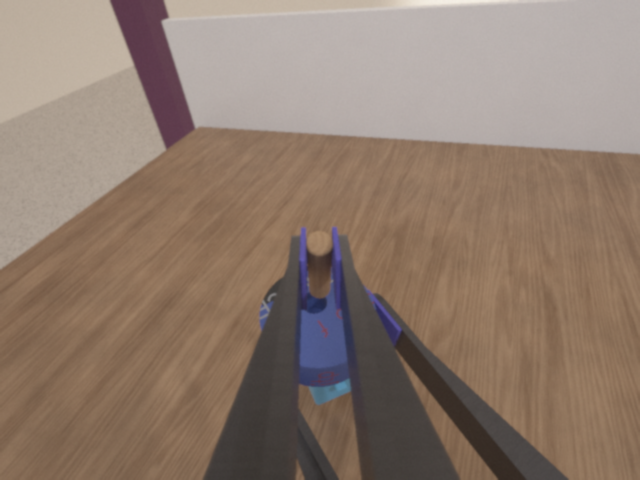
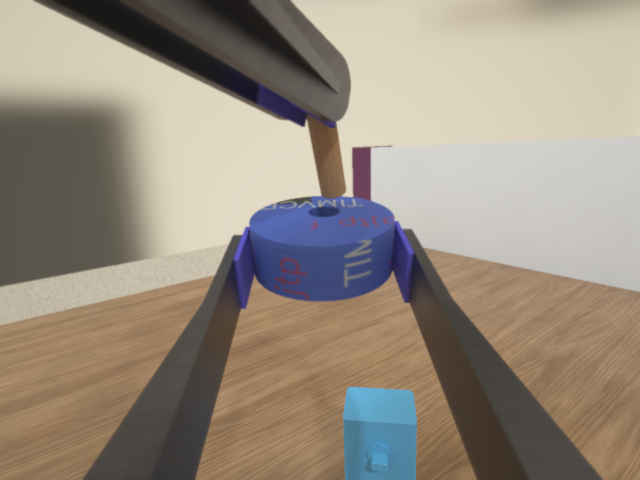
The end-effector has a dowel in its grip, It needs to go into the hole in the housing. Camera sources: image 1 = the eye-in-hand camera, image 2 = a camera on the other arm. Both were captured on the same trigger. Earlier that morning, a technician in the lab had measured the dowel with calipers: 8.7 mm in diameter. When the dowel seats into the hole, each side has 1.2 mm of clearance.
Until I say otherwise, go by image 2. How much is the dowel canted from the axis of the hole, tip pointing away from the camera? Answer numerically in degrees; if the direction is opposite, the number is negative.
+14
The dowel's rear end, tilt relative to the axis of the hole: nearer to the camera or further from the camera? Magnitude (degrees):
14° nearer
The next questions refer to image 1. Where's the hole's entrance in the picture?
(314, 302)
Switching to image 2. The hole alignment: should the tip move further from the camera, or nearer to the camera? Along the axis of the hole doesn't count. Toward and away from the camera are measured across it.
nearer
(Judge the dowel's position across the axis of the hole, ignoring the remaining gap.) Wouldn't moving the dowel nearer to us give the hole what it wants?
Yes
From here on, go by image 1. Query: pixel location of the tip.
(319, 288)
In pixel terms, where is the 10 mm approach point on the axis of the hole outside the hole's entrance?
(313, 288)
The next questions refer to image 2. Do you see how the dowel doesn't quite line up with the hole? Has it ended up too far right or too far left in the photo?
It's ended up too far right.
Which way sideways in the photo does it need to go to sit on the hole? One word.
left
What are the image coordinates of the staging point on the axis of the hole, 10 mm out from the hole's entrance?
(323, 183)
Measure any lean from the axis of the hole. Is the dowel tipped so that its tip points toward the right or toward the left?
Its tip points toward the right.
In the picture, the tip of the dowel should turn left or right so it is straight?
left
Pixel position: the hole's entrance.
(324, 211)
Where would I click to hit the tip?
(333, 192)
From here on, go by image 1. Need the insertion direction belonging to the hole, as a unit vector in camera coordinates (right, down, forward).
[0.00, 0.68, 0.74]
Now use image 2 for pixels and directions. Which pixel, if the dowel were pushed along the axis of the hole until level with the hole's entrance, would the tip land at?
(334, 210)
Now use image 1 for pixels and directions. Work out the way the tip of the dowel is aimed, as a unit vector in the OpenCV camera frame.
[0.00, 0.45, 0.89]
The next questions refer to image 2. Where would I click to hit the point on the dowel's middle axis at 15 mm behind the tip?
(326, 151)
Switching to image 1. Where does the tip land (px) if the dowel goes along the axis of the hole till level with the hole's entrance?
(319, 297)
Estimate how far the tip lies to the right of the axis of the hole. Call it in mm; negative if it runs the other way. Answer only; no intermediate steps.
+2.4
